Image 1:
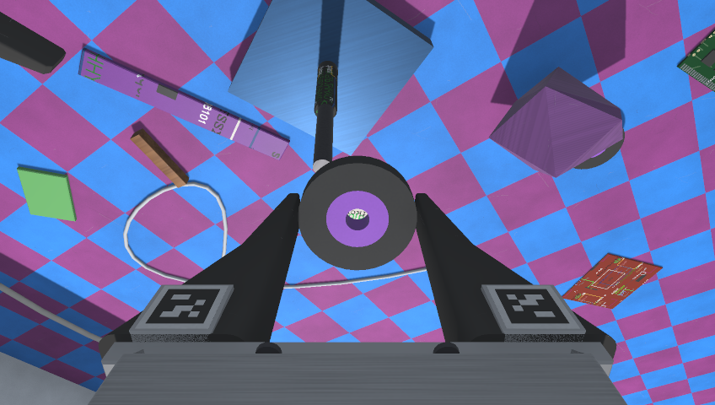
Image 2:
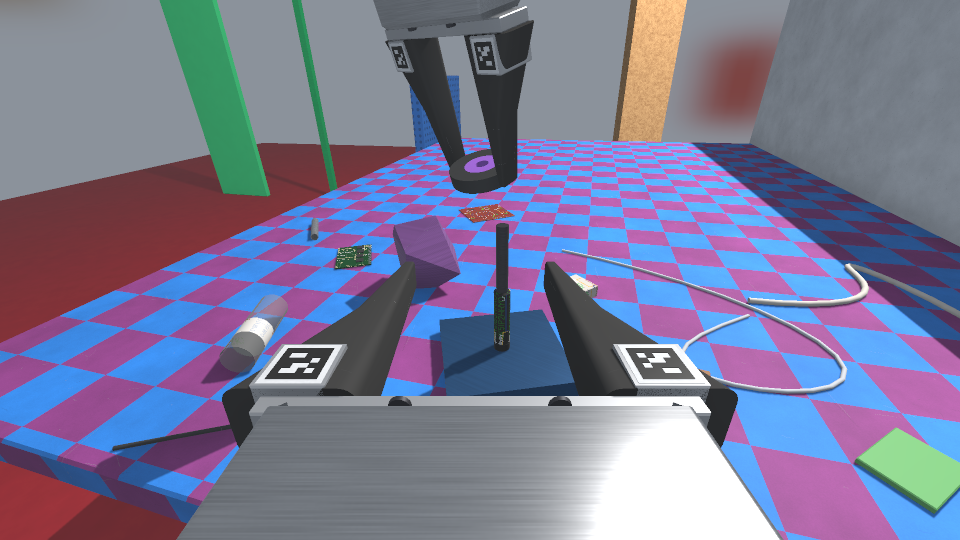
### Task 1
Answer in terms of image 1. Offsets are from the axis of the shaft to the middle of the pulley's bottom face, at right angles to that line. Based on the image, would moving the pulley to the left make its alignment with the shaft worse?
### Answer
No
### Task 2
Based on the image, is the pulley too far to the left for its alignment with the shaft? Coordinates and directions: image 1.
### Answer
No
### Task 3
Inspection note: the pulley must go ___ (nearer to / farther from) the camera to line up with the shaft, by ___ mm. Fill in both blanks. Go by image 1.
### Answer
Farther from, 2.5 mm
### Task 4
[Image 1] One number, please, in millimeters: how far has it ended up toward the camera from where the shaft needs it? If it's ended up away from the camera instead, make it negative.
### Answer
+2.5 mm
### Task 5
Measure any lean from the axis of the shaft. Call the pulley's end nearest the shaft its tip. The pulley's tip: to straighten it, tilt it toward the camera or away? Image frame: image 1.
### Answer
Toward, by 17°.
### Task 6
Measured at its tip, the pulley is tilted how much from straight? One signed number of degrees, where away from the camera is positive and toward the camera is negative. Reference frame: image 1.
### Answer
+17°
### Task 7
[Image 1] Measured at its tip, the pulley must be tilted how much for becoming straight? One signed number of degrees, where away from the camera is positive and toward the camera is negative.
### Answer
-17°
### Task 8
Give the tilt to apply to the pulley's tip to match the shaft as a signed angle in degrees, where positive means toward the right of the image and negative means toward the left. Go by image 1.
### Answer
-2°
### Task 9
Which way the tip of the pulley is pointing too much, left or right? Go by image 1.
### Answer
It points too much to the right.
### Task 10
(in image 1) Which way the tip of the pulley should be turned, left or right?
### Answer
It should be turned to the left.
